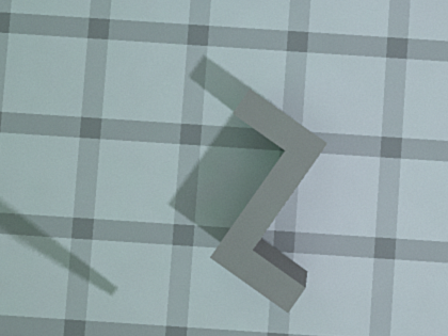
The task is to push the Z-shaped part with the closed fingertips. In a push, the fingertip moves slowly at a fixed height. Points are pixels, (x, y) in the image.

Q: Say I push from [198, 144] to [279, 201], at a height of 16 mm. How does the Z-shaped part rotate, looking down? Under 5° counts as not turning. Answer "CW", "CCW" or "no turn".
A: no turn
